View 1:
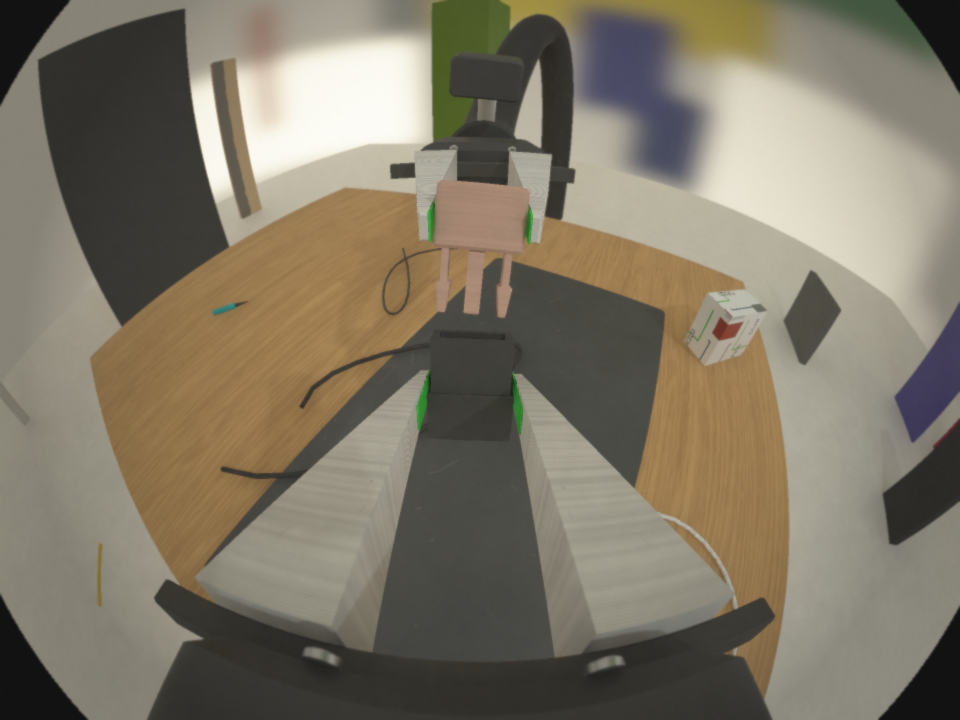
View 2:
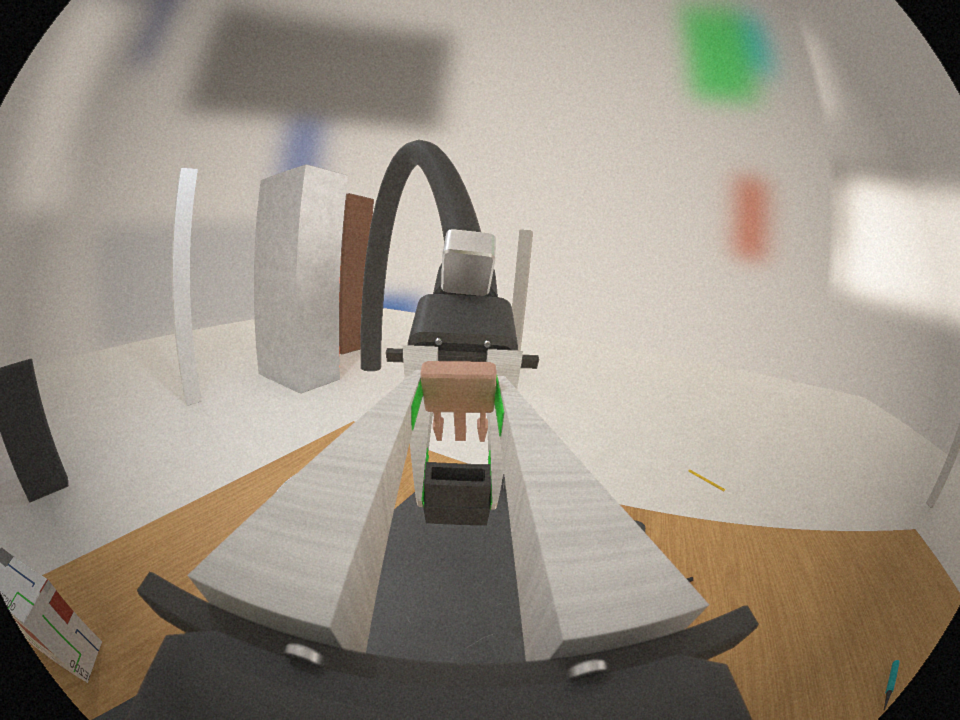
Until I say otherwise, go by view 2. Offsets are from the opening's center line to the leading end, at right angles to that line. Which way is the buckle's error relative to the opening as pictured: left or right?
Right
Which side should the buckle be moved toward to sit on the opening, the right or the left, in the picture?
left
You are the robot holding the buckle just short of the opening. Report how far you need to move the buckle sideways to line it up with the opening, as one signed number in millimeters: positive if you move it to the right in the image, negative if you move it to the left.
-0.7 mm
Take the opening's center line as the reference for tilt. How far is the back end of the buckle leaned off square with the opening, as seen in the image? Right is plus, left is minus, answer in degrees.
-3°
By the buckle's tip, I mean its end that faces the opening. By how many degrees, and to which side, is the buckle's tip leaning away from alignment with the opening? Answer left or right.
3 degrees, right
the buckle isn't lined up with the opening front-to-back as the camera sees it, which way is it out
back, away from the camera
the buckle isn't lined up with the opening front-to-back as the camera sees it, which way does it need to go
forward, toward the camera
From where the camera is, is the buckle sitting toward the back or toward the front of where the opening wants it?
back
